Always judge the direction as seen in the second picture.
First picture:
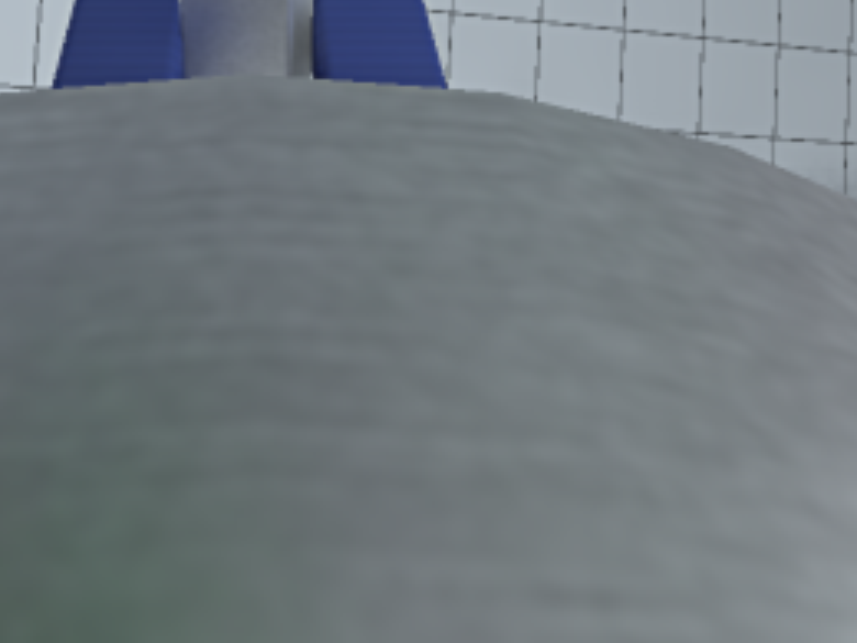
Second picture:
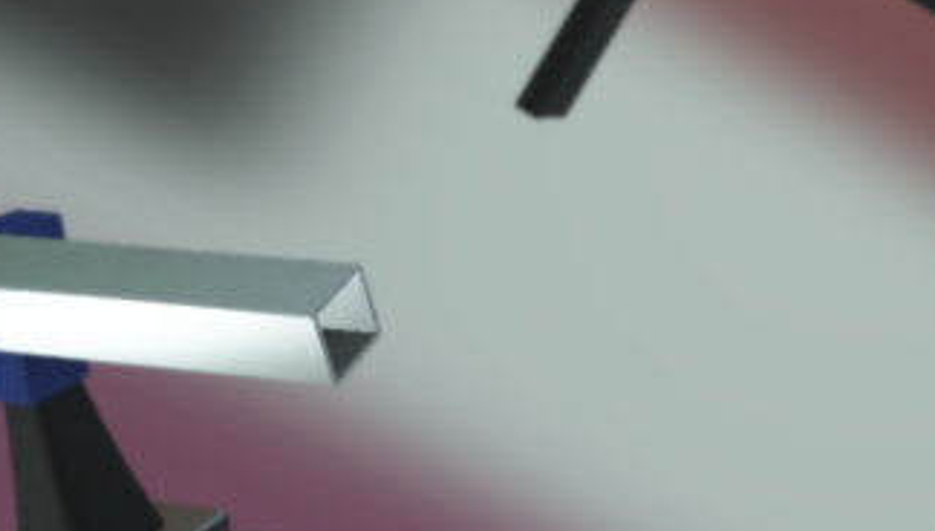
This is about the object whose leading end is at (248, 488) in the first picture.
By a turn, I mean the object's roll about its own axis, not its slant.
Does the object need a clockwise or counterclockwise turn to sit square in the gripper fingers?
Clockwise

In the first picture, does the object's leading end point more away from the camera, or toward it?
Away

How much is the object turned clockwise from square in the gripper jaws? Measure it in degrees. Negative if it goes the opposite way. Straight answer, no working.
-14

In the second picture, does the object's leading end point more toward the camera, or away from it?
Toward
